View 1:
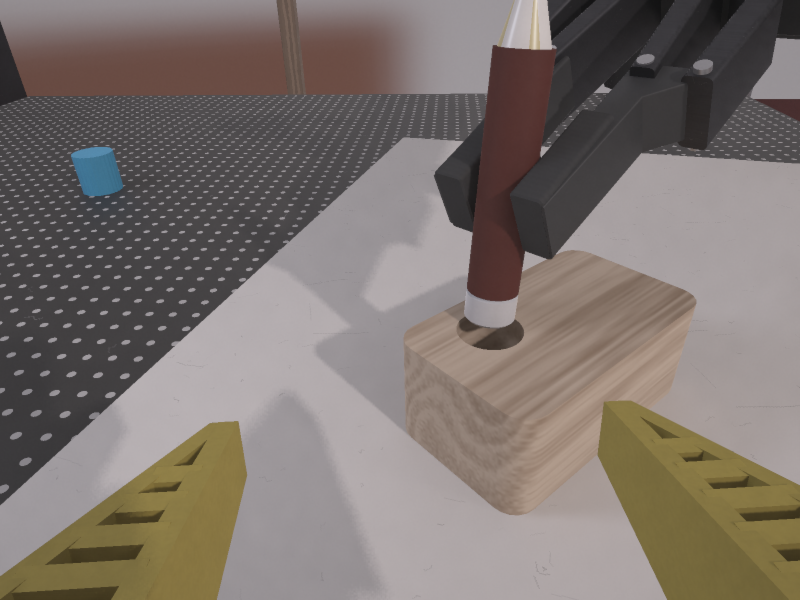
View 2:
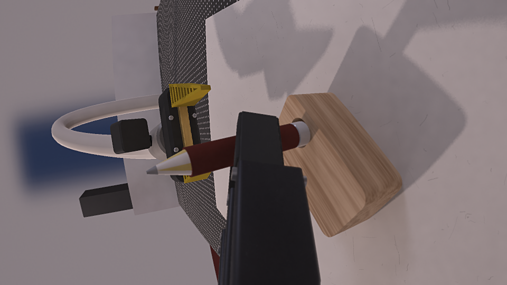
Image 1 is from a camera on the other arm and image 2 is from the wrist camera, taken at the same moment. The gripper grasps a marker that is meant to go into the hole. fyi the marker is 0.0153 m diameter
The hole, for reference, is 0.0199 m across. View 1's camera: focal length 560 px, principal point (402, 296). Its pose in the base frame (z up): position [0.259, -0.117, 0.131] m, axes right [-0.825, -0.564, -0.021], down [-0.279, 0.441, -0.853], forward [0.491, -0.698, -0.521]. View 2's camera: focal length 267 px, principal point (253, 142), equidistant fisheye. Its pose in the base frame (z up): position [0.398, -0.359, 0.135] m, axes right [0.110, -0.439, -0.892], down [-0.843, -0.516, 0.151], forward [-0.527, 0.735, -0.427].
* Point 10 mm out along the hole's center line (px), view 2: (286, 135)
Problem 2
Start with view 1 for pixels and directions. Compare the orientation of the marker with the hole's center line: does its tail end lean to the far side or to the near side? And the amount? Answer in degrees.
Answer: Far side, 4°
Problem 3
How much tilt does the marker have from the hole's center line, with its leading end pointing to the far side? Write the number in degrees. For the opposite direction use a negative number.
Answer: -4
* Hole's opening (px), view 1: (489, 329)
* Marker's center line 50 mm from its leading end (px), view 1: (510, 152)
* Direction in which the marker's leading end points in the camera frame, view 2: [0.85, -0.21, 0.49]
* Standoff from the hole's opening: 0.8 mm
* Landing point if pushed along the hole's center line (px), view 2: (304, 132)
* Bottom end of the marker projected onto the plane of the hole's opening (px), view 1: (488, 319)
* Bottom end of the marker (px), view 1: (488, 317)
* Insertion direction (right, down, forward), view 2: [0.89, -0.15, 0.43]
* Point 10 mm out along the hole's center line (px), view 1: (492, 301)
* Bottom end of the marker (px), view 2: (303, 133)
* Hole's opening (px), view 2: (299, 132)
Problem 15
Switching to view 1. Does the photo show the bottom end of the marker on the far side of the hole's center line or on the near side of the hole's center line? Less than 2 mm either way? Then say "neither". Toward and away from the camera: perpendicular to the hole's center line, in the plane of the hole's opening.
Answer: Far side
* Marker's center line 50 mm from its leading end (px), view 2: (232, 151)
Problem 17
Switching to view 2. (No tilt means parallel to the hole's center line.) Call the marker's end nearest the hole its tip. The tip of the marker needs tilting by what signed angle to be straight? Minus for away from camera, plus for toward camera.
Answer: +4°
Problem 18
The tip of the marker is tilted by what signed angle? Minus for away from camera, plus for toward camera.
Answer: -4°
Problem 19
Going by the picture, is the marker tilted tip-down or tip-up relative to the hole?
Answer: tip-up
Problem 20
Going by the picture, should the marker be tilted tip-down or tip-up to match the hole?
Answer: tip-down
